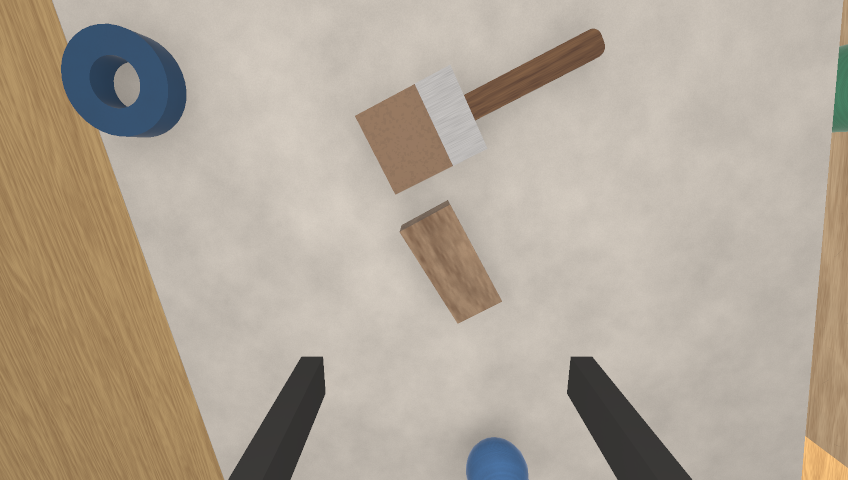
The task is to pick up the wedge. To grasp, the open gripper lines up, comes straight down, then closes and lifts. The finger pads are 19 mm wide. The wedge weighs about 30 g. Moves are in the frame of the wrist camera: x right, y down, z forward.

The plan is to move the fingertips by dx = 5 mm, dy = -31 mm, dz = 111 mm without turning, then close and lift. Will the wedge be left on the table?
Yes

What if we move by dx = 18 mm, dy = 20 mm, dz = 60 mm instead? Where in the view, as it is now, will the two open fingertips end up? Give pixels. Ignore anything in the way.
(381, 370) and (559, 370)

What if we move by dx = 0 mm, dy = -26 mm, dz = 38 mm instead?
(343, 302) and (541, 302)
